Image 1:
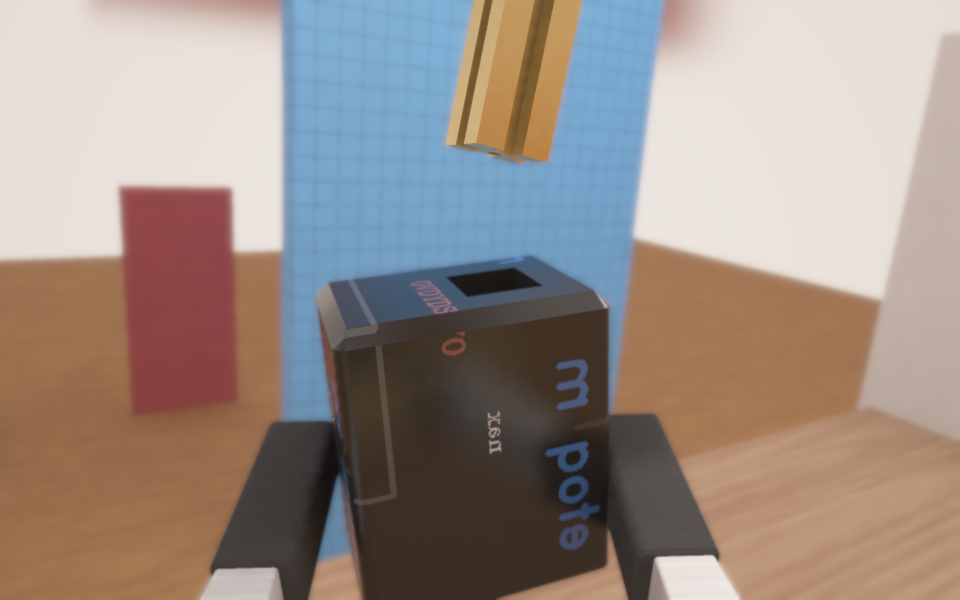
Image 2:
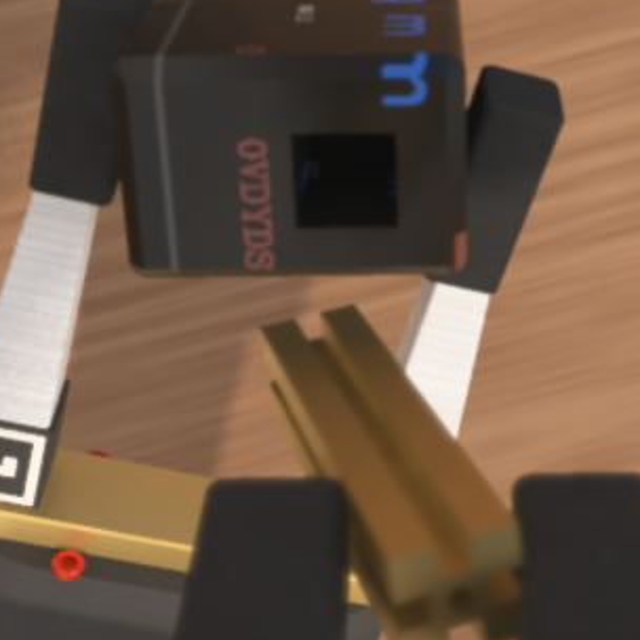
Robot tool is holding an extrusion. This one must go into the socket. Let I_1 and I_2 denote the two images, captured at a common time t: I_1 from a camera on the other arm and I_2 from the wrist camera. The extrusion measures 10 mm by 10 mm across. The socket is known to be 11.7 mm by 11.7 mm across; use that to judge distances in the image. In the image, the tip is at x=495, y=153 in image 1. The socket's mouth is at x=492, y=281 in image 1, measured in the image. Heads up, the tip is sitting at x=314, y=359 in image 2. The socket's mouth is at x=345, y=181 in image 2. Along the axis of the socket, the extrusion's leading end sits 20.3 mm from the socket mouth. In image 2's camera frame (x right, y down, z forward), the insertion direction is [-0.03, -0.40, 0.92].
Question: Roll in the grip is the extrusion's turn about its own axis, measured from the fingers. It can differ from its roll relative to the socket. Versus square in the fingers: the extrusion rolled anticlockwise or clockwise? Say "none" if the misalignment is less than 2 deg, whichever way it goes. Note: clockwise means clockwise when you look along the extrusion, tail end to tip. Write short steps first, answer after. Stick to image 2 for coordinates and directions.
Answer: Across its tip, its midline runs from x=267, y=371 to x=360, y=347
Square in the fingers, that would run from x=266, y=365 to x=361, y=352
So it's rolled about 7° anticlockwise
So: anticlockwise
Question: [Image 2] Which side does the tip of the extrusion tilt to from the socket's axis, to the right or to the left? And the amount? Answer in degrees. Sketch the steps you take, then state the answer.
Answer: Tip at x=314, y=359
30 mm back along its center line: x=398, y=496
If it were straight, that would be at x=289, y=545
The difference has a component of 101.4 px to the right
At about 11.97 px/mm, that's 101.4 / 11.97 = 8.5 mm
Its tail end leans asin(8.5 / 30) = 16° that way, so its tip points to the left
So: left, 16 deg
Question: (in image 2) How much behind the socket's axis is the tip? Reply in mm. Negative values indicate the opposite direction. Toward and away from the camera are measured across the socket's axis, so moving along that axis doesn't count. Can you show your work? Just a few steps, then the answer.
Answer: Image 2: tip at x=314, y=359, socket at x=345, y=181
Image 1: tip at x=495, y=153, socket at x=492, y=281
Let g be the gap along the axis, d the offset away from image 2's camera, and s the offset to the right in image 2
s ≈ -0.9 mm
In image 2 it looks 18.6 mm out along the axis: 0.41 g + 0.91 d + 0.01 s = 18.6
In image 1 it looks 16.2 mm out along the axis: 0.96 g - 0.28 d + 0.05 s = 16.2
Solving: g = 20.2 mm, d = 11.3 mm
So: +11.3
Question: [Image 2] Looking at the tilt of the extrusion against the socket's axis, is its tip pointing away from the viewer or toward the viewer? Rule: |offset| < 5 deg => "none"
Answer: away
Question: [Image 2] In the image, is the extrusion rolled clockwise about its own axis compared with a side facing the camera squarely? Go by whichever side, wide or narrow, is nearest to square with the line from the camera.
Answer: yes
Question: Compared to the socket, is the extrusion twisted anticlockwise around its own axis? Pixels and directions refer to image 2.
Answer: yes
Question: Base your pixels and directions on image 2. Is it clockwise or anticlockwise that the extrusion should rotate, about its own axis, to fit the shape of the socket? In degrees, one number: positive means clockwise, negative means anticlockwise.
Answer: +6
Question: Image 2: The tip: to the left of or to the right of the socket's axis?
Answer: left
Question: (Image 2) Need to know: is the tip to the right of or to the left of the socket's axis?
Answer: left
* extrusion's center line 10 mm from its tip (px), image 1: x=511, y=75
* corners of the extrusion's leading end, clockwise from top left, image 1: x=445, y=145, x=476, y=142, x=547, y=162, x=511, y=163
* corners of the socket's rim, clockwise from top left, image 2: x=290, y=133, x=396, y=132, x=397, y=227, x=295, y=228
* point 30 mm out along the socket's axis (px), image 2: x=329, y=309
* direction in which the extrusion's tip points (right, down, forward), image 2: [-0.33, -0.27, 0.91]
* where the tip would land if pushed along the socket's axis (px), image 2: x=326, y=268
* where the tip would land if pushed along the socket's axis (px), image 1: x=501, y=304
